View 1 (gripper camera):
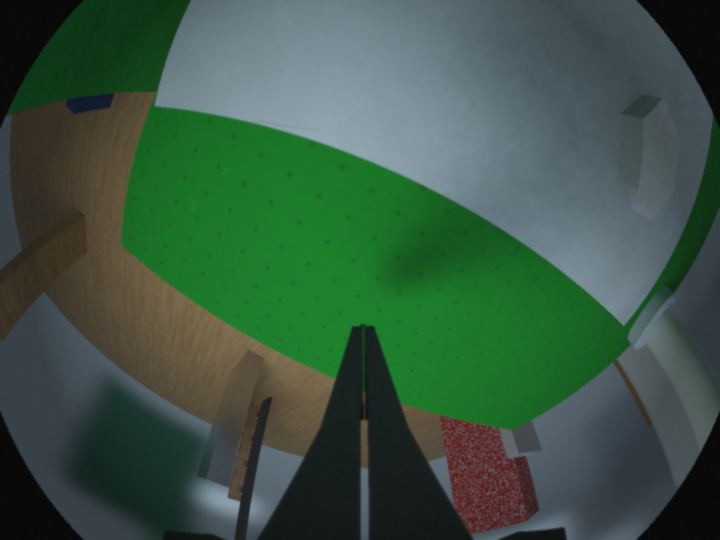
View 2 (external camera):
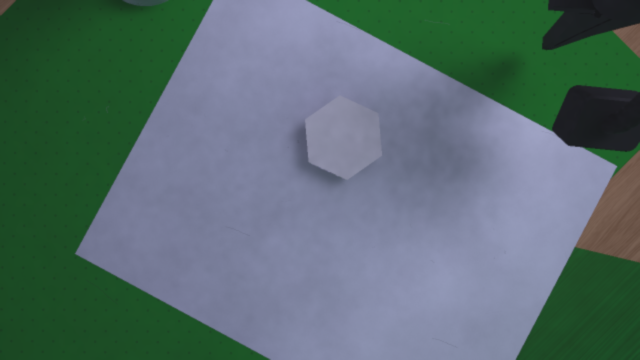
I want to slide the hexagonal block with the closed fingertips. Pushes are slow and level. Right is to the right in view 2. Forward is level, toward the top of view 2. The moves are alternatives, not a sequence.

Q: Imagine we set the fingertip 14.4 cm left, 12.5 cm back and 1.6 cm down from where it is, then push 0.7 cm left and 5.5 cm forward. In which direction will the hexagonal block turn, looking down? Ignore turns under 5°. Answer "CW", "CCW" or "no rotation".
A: CCW

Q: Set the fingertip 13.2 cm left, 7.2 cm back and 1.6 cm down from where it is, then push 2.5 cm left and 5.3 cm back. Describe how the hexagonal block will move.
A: It slides, and turns clockwise by about 20° (seen from above).

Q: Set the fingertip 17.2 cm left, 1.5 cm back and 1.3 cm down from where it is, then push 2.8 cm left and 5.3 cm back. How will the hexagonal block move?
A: It slides, and turns counterclockwise by about 30° (seen from above).

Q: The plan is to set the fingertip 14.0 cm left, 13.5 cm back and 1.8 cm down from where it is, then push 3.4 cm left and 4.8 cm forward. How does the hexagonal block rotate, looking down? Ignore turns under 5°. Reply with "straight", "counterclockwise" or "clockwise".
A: straight

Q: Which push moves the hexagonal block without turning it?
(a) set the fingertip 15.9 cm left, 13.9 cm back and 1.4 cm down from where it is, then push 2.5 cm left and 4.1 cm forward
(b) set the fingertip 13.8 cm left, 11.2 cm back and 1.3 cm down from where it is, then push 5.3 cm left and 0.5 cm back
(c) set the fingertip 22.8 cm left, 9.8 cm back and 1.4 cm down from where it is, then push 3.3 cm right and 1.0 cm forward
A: (c)
